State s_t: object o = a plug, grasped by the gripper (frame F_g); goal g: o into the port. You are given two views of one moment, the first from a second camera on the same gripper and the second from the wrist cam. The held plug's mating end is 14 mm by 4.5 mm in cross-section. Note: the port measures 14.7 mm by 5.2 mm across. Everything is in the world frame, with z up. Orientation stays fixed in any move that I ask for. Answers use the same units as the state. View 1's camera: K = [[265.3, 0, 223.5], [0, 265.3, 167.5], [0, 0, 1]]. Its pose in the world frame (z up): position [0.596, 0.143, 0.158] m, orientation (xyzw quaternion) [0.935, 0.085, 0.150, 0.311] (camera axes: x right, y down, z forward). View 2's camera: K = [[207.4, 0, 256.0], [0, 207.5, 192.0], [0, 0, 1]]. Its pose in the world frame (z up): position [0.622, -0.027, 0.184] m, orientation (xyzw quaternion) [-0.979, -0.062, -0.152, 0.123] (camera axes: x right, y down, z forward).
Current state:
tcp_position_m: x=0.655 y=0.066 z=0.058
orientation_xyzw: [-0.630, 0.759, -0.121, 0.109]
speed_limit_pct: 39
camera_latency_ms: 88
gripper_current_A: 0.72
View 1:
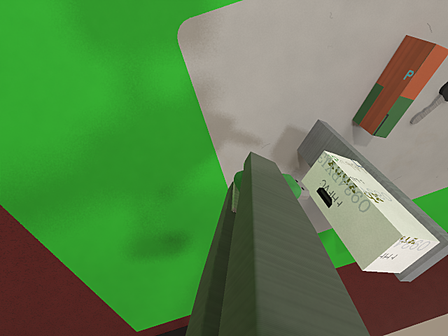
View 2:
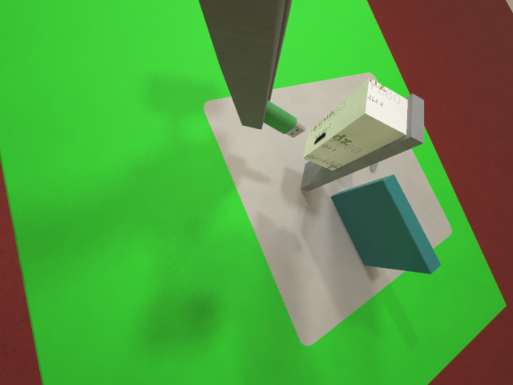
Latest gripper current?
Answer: 0.72 A

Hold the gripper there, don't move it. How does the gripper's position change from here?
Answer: x=0.000 y=0.000 z=0.000
